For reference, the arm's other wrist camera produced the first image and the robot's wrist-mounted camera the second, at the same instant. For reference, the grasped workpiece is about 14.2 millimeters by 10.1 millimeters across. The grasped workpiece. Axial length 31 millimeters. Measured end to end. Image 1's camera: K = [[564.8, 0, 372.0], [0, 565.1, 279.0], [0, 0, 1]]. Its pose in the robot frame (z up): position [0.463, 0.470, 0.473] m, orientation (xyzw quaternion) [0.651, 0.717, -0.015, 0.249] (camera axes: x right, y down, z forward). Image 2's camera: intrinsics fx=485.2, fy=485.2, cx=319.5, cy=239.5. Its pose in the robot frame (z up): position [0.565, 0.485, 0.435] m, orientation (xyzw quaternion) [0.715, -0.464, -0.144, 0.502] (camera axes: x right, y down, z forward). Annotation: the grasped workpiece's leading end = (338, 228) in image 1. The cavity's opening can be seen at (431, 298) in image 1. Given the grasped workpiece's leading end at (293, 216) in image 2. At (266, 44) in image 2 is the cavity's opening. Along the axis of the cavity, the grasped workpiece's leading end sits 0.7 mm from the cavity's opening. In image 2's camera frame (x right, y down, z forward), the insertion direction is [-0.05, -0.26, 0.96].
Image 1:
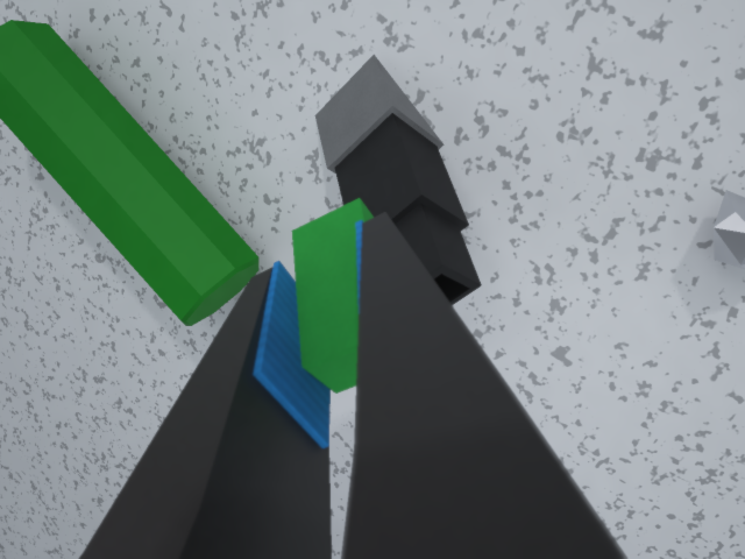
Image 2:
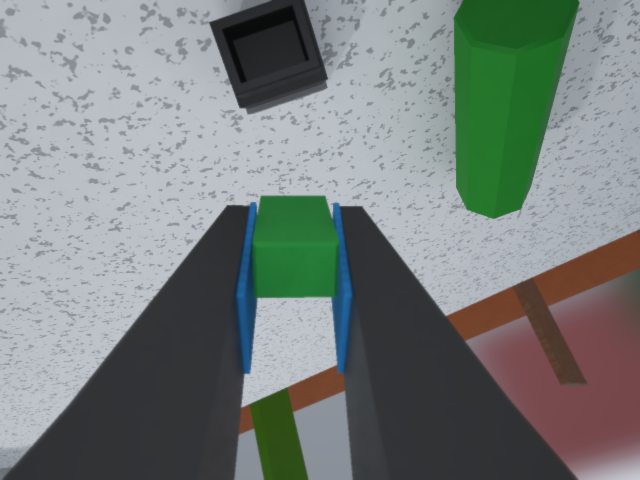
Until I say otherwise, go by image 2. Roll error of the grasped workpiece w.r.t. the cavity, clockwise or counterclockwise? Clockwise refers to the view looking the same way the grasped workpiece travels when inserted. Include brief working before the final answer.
Across its tip, its midline runs from (263, 216) to (321, 216)
Matched to the cavity, that would run from (265, 225) to (320, 207)
So it's rolled about 19° clockwise
=> clockwise
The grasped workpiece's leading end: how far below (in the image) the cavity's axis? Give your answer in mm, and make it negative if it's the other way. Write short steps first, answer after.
Tip at (293, 216), cavity at (266, 44)
Gap along the axis ≈ 0.7 mm
Pushed straight in, it lands at (293, 216)
Its miss has a component of 170.9 px down in the image
Scale that way ≈ 4.73 px/mm
Offset = 170.9 / 4.73 = 36.1 mm
=> 36.1
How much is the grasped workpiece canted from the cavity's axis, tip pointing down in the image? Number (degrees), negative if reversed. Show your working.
Tip at (293, 216)
30 mm back along its center line: (295, 270)
If it were straight, that would be at (292, 256)
The difference has a component of 14.8 px down in the image
At about 5.73 px/mm, that's 14.8 / 5.73 = 2.6 mm
Its back end leans asin(2.6 / 30) = 5° that way, so its tip points up in the image
=> -5
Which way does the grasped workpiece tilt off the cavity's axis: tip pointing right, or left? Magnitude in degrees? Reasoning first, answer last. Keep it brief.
Tip at (293, 216)
30 mm back along its center line: (295, 270)
If it were straight, that would be at (292, 256)
The difference has a component of 3.6 px right
At about 6.03 px/mm, that's 3.6 / 6.03 = 0.6 mm
Its back end leans asin(0.6 / 30) = 1° that way, so its tip points left
=> left, 1 degree
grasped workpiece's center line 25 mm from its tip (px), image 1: (354, 338)
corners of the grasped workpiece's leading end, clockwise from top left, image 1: (296, 228), (357, 199), (379, 228), (320, 256)
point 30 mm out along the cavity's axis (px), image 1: (469, 416)
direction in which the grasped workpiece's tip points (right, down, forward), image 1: [-0.14, -0.75, 0.64]
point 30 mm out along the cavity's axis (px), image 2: (254, 19)
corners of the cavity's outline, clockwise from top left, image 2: (221, 29), (292, 4), (309, 60), (240, 83)
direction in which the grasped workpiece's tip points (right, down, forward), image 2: [-0.07, -0.35, 0.94]
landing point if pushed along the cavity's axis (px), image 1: (337, 226)
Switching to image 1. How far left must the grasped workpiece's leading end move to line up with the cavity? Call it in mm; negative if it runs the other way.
-14.8
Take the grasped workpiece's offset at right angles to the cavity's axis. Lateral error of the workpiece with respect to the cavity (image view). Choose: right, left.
Left
